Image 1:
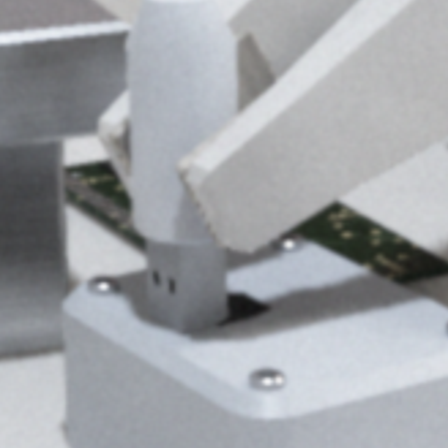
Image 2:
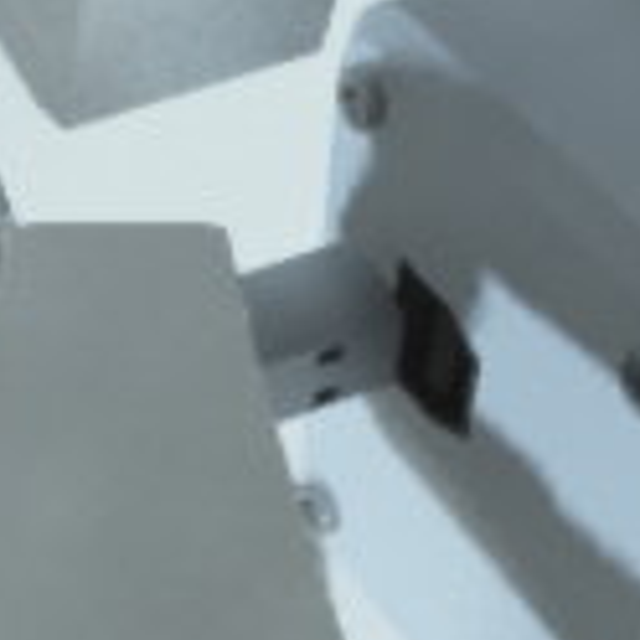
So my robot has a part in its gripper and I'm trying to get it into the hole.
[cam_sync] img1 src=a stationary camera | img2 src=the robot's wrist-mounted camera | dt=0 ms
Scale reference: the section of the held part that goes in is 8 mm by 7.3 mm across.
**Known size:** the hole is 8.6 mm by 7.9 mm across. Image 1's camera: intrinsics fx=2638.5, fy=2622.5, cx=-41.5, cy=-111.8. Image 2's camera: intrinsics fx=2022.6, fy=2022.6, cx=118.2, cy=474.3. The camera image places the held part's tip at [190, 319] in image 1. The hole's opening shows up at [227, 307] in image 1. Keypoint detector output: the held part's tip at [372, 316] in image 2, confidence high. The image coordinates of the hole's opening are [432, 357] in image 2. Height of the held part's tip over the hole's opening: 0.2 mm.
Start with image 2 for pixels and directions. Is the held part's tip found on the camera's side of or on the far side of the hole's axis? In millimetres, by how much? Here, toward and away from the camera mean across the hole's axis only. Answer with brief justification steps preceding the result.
Image 2: leading end at [372, 316], hole at [432, 357]
Image 1: leading end at [190, 319], hole at [227, 307]
Let g be the gap along the axis, d the offset away from image 2's camera, and s the offset downward in image 2
s ≈ -3.8 mm
In image 2 it looks 2.7 mm out along the axis: 0.88 g + 0.47 d + 0.01 s = 2.7
In image 1 it looks -1.5 mm out along the axis: 0.93 g - 0.36 d - 0.05 s = -1.5
Solving: g = 0.3 mm, d = 5.4 mm
Answer: 5.4 mm to the far side

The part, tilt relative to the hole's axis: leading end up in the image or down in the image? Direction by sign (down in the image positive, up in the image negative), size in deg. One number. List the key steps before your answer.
Leading end at [372, 316]
10 mm back along its center line: [241, 361]
If it were straight, that would be at [241, 364]
The difference has a component of 2.5 px up in the image
At about 15.52 px/mm, that's 2.5 / 15.52 = 0.2 mm
Its back end leans asin(0.2 / 10) = 1° that way, so its leading end points down in the image
Answer: 1
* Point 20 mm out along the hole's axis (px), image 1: [224, 155]
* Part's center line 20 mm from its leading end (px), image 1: [185, 165]
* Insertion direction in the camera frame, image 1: [0.04, 0.98, 0.21]
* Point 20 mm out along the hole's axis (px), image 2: [155, 461]
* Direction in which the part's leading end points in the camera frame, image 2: [0.89, -0.32, 0.33]
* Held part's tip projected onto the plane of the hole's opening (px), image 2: [375, 315]
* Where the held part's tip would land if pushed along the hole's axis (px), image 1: [190, 321]

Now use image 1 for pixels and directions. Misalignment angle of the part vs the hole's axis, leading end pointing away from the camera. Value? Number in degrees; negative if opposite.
-1

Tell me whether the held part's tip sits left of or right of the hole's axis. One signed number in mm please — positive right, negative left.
-4.6

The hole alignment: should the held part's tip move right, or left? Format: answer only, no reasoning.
Right
